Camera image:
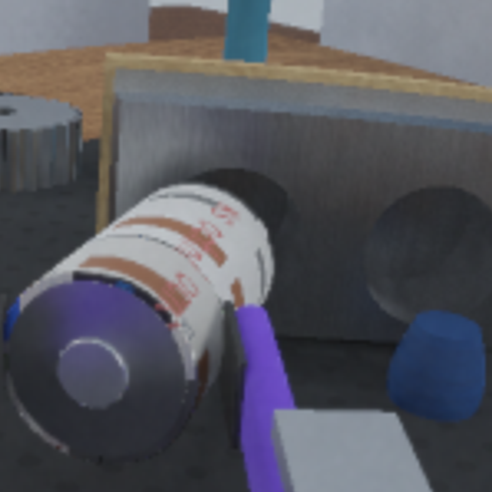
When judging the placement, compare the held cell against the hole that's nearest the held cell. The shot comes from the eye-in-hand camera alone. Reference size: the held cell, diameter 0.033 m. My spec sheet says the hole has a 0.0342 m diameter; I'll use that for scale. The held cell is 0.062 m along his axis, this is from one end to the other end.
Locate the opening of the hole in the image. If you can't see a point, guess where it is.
(228, 242)

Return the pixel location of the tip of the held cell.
(197, 259)

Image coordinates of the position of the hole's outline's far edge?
(242, 311)

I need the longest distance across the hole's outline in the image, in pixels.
154

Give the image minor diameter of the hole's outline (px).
143

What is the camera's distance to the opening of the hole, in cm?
22.2 cm

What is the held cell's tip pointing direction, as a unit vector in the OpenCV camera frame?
[0.35, -0.37, 0.86]

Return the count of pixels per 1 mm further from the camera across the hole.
4.2

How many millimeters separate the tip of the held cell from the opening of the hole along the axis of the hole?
12 mm

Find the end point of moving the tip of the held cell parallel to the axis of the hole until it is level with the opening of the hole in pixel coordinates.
(193, 239)

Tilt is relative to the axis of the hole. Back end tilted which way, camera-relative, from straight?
Toward the camera.

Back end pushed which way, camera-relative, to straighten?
Away from the camera.

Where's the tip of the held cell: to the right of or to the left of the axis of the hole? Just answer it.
left

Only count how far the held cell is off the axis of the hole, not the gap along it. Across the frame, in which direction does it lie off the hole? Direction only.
left

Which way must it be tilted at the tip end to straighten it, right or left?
left

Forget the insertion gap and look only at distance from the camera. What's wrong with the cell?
Too close to the camera.

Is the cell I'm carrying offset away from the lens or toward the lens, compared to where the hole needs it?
It's offset toward the lens.
